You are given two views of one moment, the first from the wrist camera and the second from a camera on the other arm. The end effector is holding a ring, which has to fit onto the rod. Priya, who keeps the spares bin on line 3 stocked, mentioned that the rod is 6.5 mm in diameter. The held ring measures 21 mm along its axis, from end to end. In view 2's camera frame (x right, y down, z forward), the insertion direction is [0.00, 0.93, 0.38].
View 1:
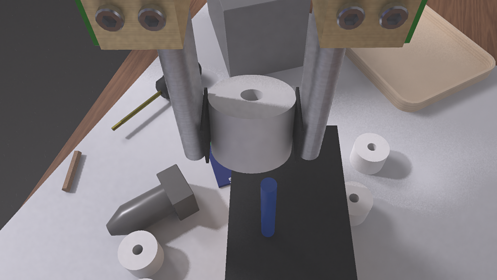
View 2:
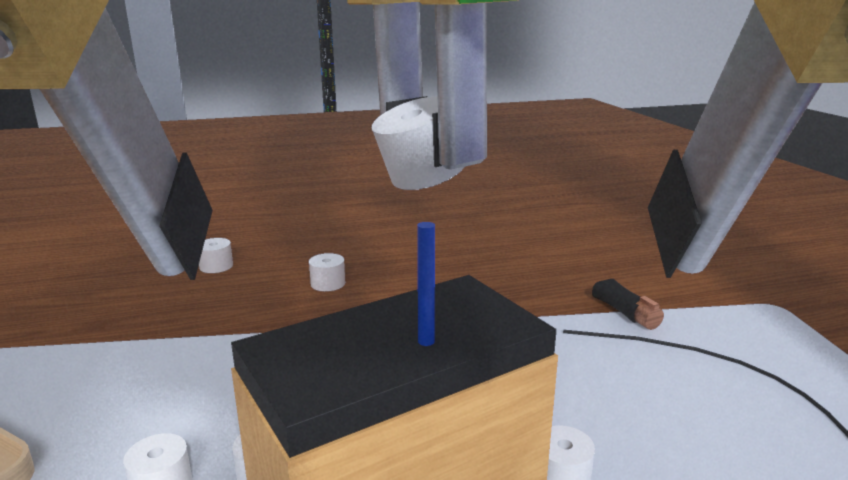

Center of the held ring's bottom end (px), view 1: (251, 147)
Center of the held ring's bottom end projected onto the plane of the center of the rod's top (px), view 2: (429, 231)
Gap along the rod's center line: 23.0 mm
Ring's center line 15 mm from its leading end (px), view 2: (416, 130)
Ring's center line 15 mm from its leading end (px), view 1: (251, 110)
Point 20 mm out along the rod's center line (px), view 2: (426, 172)

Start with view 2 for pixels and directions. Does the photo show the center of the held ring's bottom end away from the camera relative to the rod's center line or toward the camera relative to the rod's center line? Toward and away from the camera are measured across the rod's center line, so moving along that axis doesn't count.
Toward
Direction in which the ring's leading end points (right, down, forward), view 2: [0.30, 0.82, 0.49]
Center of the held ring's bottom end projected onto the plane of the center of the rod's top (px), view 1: (253, 179)
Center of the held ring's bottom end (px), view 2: (429, 169)
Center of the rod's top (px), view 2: (426, 224)

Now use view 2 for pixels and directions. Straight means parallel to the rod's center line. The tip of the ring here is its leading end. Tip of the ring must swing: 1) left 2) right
1

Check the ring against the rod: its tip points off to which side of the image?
Right
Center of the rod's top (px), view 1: (268, 184)

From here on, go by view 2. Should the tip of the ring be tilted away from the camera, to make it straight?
No

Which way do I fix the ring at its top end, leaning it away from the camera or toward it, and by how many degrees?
Away from the camera, 9°
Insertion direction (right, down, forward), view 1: [0.04, 0.56, 0.83]
